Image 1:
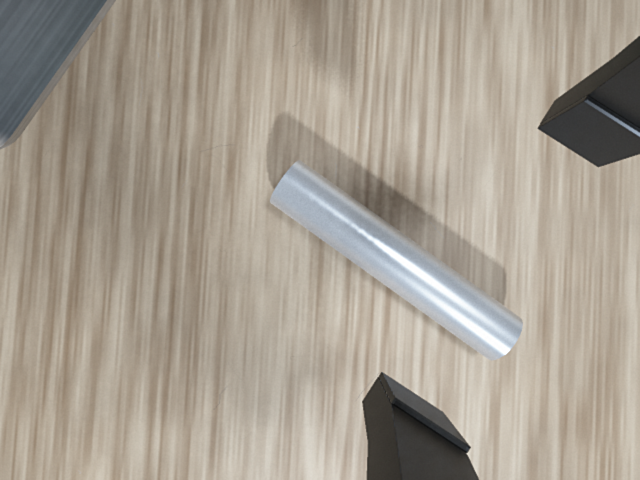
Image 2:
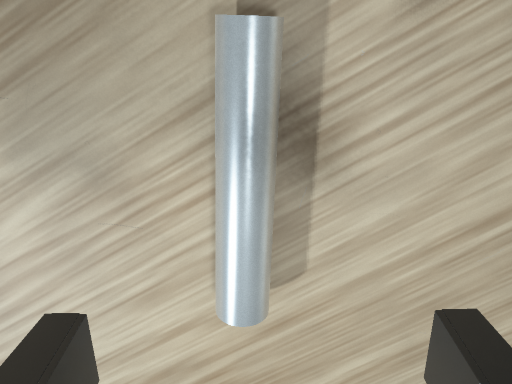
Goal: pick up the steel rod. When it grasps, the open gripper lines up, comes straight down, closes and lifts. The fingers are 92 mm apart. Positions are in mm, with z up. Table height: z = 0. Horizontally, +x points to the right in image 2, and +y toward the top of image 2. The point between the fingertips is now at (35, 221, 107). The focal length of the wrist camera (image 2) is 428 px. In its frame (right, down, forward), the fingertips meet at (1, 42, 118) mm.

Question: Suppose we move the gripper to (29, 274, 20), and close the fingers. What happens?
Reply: It slips out of the fingers as they lift.

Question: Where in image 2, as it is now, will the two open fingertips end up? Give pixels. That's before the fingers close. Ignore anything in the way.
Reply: (137, 99) and (356, 96)

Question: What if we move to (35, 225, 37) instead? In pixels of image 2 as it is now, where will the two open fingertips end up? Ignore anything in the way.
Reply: (150, 224) and (368, 222)

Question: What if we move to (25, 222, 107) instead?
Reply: (57, 344) and (392, 340)

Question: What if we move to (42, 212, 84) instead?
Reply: (143, 320) and (419, 317)
